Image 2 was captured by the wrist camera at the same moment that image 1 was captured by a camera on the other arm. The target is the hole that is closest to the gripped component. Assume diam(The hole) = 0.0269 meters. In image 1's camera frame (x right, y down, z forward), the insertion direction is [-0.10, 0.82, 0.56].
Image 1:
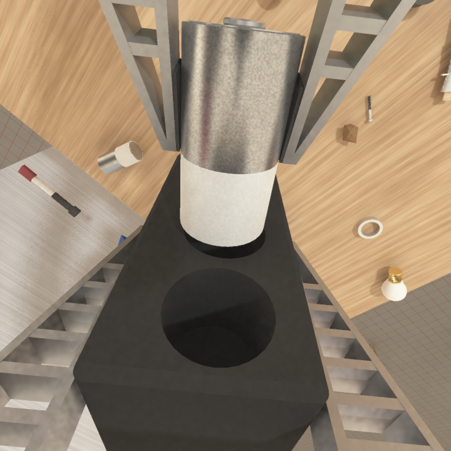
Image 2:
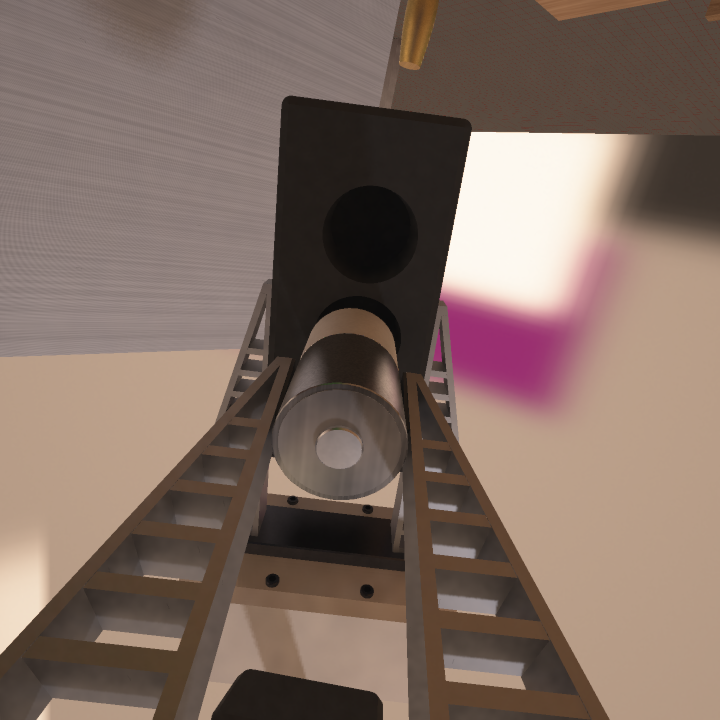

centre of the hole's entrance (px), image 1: (225, 229)
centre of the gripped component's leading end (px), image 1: (222, 219)
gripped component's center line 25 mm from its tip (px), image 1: (231, 142)
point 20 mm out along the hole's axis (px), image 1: (231, 175)
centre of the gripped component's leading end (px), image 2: (351, 350)
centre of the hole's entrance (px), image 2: (357, 338)
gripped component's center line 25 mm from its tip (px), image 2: (346, 387)
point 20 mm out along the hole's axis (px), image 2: (354, 364)
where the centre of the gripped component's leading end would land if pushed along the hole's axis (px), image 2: (352, 344)
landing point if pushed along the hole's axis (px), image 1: (220, 232)
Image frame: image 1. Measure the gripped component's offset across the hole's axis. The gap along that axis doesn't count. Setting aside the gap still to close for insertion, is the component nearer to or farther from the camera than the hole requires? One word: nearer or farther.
nearer
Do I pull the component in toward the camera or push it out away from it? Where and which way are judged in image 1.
Push it out away from the camera, 1.9 mm.
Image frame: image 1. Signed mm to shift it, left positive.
-1.3 mm
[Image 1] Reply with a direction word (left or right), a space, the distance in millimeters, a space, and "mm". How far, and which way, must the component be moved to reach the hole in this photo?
right 1.3 mm
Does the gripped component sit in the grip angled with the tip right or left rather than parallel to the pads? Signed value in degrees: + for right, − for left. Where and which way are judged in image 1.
0.0
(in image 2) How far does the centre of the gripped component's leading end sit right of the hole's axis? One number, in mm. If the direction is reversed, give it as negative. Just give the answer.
-1.3
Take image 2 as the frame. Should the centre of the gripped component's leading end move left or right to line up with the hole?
right
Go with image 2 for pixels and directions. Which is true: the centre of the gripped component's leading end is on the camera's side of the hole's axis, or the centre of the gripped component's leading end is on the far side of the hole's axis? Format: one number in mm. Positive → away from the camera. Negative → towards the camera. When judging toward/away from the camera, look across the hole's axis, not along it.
1.8
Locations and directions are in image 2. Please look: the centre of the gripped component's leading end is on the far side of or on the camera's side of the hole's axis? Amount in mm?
1.8 mm to the far side
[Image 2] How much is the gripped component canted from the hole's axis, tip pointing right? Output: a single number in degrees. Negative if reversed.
0.0
